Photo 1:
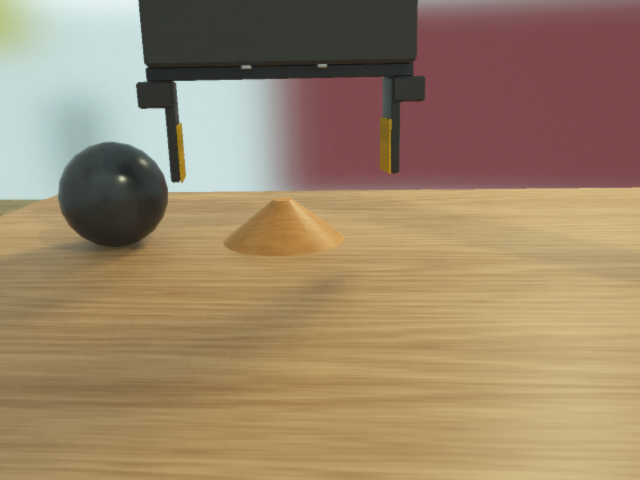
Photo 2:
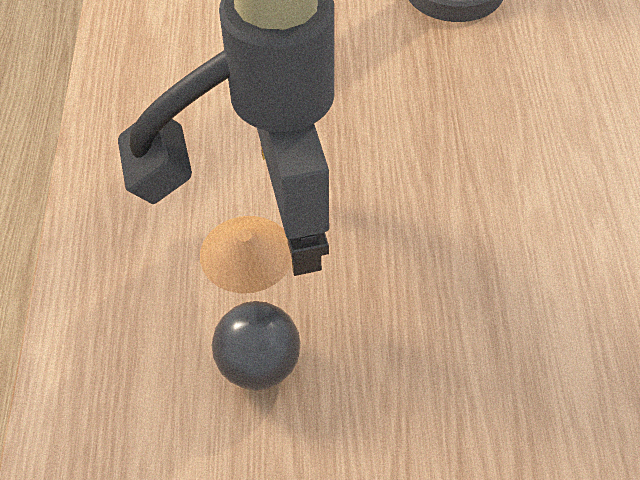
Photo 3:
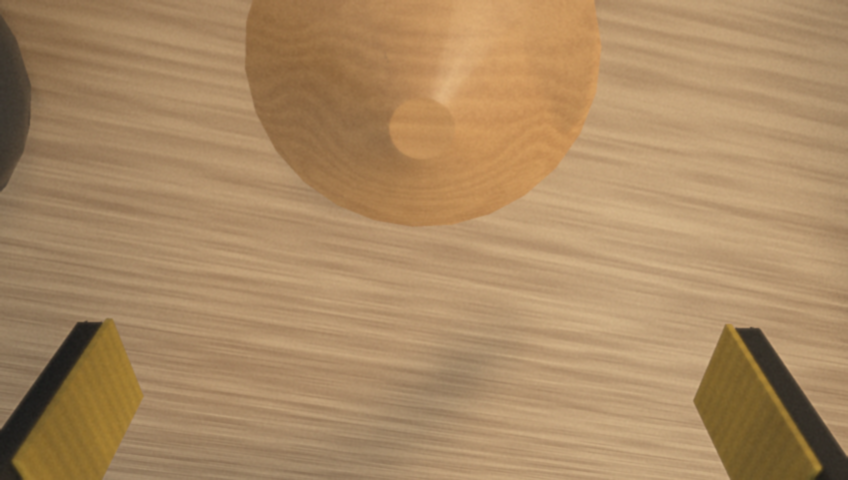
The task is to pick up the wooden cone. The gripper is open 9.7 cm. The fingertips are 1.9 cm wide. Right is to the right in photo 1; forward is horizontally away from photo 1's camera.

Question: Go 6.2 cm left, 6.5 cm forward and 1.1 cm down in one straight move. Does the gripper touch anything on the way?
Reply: Yes.
